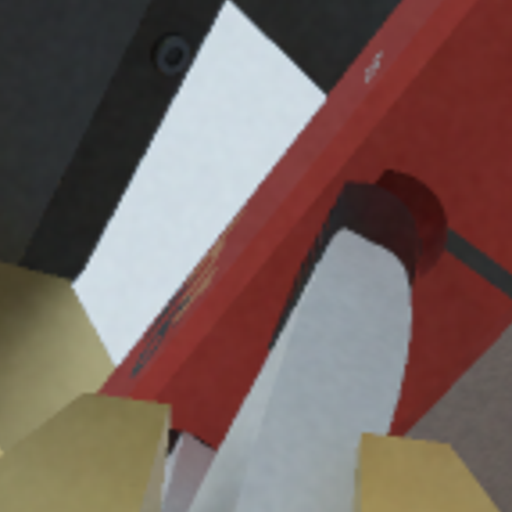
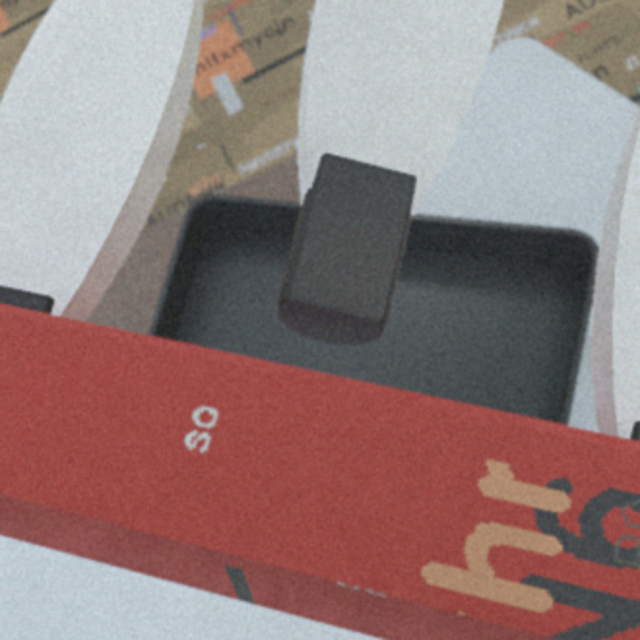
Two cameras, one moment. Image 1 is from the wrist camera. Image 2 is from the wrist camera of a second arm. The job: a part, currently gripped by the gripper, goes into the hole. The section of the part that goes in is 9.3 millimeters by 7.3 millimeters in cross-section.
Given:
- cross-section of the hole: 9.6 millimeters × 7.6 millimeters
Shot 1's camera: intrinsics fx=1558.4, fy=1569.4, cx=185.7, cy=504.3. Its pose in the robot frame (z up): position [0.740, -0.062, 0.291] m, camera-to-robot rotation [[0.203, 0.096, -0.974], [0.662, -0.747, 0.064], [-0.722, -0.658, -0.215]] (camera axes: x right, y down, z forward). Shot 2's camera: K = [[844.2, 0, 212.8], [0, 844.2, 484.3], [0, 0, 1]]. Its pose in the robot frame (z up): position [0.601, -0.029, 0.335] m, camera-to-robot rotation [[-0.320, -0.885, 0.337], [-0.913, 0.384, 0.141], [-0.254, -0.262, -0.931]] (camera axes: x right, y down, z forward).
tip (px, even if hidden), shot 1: (354, 243)
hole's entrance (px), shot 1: (382, 231)
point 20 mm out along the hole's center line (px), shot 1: (366, 362)
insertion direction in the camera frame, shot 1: [0.15, -0.56, 0.81]
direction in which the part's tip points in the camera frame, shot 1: [0.21, -0.49, 0.84]
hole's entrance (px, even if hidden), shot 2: (316, 400)
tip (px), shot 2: (329, 322)
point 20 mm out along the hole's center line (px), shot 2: (371, 201)
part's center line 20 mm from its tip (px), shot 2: (379, 114)
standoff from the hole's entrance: 6 mm
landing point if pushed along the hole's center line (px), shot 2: (311, 386)
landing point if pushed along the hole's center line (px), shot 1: (360, 208)
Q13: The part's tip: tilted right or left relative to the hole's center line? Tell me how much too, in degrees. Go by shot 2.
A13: 2° right
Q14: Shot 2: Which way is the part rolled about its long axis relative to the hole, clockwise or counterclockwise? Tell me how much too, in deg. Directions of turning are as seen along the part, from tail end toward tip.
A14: 11° counterclockwise
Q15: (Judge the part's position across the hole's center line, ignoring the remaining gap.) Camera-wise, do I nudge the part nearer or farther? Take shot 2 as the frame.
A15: farther
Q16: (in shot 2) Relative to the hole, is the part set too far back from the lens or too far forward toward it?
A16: Too far forward toward the lens, 2 mm.
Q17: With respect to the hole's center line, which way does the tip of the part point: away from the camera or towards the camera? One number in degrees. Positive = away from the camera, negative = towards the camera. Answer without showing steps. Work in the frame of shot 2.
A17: 5
